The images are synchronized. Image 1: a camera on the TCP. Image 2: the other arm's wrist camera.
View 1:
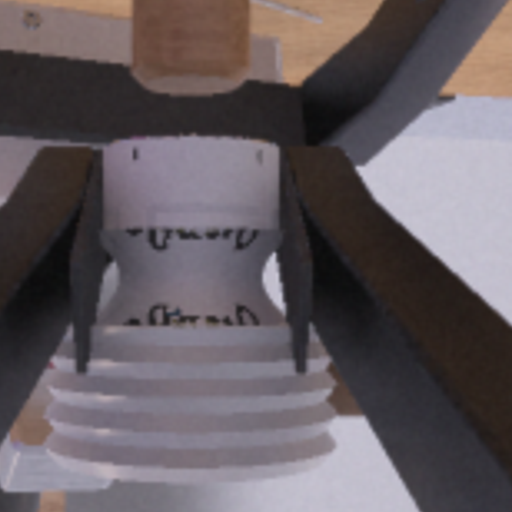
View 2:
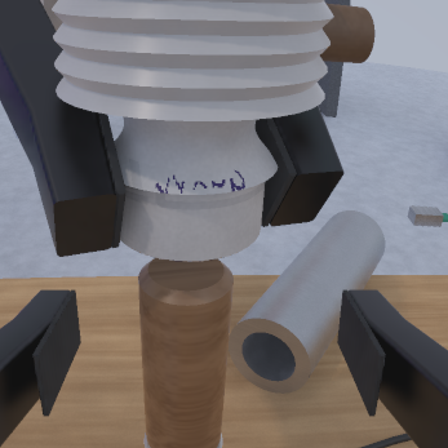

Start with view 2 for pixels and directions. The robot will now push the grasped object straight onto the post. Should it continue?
Yes. It's lined up and straight, so guide it straight on.
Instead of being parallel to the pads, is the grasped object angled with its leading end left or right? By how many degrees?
0°
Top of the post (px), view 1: (191, 85)
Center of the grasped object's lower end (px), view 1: (191, 148)
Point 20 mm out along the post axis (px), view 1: (191, 209)
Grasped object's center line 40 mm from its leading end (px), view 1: (190, 402)
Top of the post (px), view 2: (186, 269)
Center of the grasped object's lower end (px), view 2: (187, 223)
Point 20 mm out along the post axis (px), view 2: (188, 177)
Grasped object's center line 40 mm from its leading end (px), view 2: (192, 11)
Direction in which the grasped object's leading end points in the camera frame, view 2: [-0.04, 0.80, 0.60]
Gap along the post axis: 10.3 mm
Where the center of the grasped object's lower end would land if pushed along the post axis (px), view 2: (186, 268)
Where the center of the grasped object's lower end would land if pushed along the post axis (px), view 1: (191, 85)
